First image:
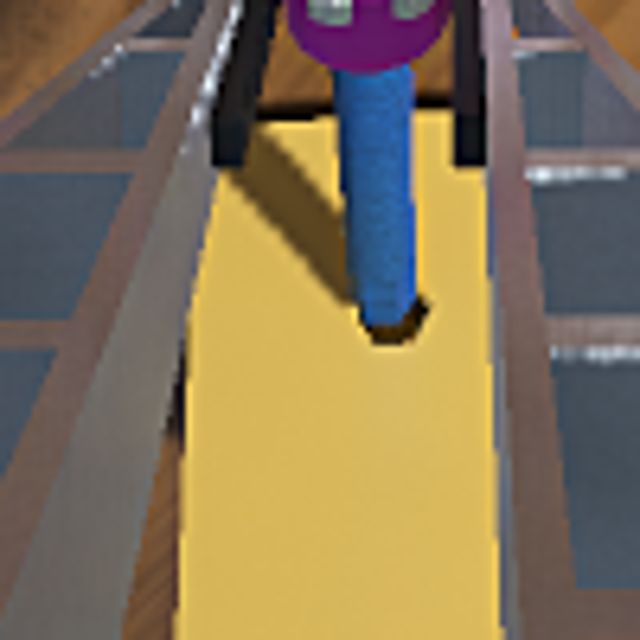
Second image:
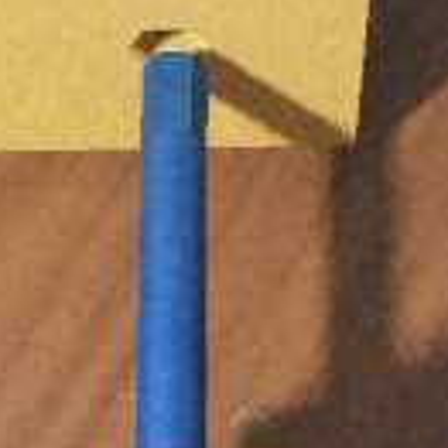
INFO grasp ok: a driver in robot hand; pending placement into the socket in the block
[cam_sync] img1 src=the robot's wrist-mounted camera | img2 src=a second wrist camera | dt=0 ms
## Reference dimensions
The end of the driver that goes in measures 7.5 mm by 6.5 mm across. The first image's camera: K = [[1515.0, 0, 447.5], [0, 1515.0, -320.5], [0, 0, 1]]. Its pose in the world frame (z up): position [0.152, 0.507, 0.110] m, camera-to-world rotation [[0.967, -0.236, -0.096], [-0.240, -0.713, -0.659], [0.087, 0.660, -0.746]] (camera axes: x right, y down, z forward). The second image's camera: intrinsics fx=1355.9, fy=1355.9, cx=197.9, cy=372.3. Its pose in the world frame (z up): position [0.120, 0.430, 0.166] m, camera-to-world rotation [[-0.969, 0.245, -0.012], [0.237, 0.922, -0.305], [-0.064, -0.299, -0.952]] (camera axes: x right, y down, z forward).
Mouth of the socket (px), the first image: (390, 307)
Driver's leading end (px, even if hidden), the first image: (382, 297)
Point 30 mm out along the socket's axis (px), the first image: (385, 162)
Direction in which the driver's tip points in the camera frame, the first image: [0.00, 0.77, 0.63]
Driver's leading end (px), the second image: (174, 63)
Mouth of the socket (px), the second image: (168, 49)
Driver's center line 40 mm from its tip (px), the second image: (171, 406)
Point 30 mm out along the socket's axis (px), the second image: (163, 296)
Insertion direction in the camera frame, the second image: [0.01, -0.95, 0.30]
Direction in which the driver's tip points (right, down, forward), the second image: [0.00, -0.96, 0.26]
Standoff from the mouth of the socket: 2 mm
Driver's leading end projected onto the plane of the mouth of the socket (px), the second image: (175, 51)
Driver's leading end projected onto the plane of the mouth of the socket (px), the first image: (383, 304)

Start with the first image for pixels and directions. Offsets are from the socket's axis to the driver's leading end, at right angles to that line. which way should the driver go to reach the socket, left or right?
right

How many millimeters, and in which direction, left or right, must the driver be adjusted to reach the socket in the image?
1 mm, right
